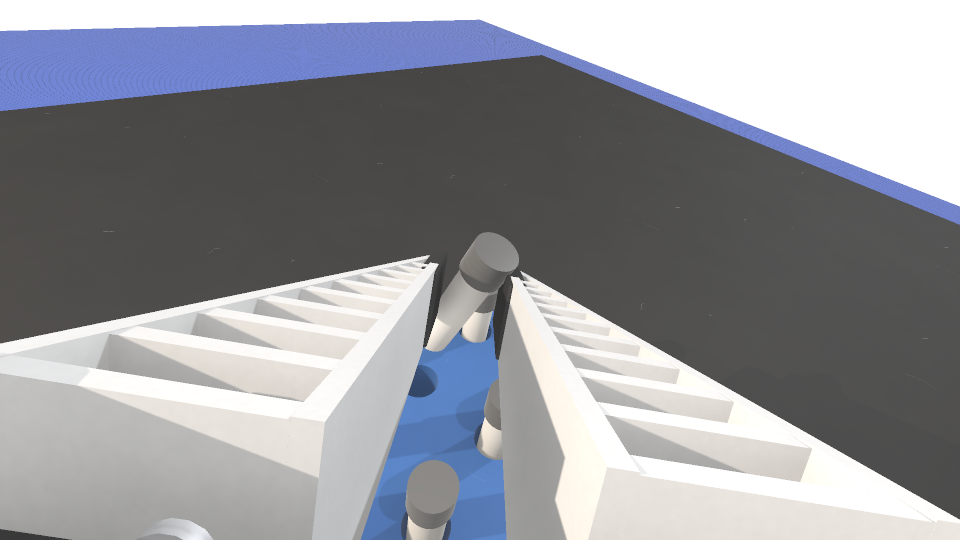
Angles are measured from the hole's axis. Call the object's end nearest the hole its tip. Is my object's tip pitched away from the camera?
Yes.
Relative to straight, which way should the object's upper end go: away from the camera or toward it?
Its upper end should go away from the camera.
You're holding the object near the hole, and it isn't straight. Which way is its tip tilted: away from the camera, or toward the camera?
away
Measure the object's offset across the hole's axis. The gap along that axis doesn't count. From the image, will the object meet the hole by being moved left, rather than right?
Yes
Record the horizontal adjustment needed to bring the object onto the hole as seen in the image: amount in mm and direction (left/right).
3.3 mm left
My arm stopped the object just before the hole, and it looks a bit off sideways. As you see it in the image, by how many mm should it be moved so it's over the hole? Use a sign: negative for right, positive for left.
+3.3 mm
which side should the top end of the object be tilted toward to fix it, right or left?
left
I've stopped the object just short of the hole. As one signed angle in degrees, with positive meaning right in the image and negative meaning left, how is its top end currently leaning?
17°
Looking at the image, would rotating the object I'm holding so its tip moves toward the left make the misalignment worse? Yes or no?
Yes
